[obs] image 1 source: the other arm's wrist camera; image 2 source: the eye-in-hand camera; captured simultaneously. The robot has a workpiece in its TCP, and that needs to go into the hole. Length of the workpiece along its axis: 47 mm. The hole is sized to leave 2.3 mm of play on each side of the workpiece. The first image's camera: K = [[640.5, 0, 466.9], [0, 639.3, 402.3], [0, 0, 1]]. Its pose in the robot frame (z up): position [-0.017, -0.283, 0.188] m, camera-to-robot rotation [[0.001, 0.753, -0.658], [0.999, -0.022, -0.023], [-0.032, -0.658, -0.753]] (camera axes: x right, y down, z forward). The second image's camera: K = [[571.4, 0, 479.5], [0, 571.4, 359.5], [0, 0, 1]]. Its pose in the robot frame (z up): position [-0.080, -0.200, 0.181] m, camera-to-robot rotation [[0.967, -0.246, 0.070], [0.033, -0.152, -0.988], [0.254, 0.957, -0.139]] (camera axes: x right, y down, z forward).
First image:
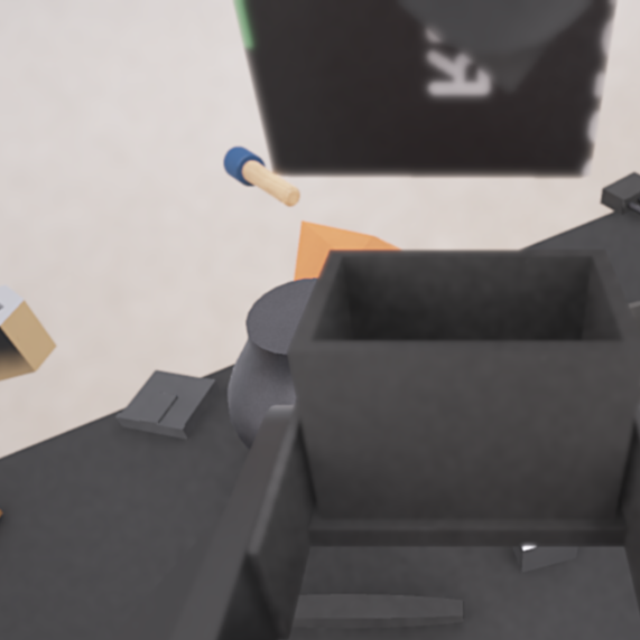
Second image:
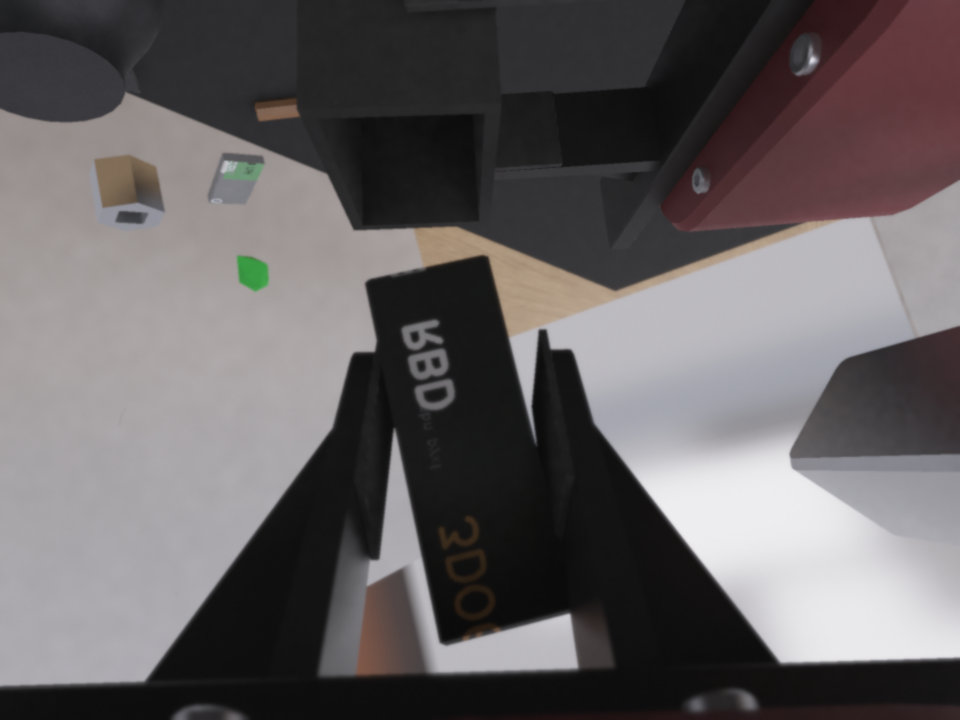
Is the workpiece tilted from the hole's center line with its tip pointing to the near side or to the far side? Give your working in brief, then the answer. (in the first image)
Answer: If it were straight, the workpiece would be seen about 75° from end-on
It's seen about 65° from end-on
Its tail end leans 75 - 65 = 10° to the near side, so its tip points to the far side
Answer: Far side
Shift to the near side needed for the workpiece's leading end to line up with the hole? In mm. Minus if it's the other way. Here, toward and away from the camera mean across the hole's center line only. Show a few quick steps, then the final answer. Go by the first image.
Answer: The first image: tip at [435, 138], hole at [467, 293]
The second image: tip at [432, 296], hole at [413, 179]
Let g be the gap along the axis, d the offset away from the first image's camera, and s the offset to the right in the first image
s ≈ -3.2 mm
In the first image it looks 15.2 mm out along the axis: 0.89 g + 0.46 d + 0.01 s = 15.2
In the second image it looks 2.4 mm across the axis (right is positive): -1.0 d - 0.1 s = 2.4
Solving: g = 18.2 mm, d = -2.1 mm
Answer: -2.1
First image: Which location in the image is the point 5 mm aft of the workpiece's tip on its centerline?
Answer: [433, 86]
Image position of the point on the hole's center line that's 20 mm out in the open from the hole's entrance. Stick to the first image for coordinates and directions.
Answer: [467, 114]
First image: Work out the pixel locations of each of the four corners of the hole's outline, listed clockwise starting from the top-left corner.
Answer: [342, 256], [592, 256], [623, 341], [310, 341]
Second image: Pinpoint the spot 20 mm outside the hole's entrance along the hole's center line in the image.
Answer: [417, 302]
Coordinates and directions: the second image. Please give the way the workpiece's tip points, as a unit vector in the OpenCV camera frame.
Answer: [-0.23, -0.96, 0.18]
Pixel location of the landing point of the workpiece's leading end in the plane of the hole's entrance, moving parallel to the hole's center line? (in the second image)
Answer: [427, 188]
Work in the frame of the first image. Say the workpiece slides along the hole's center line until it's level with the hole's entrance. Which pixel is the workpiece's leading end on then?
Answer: [439, 302]
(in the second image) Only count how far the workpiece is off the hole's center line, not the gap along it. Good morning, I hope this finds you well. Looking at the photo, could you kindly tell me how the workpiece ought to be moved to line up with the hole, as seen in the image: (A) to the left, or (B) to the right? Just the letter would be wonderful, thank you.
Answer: A
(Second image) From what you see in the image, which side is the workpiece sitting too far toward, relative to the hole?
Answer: The right
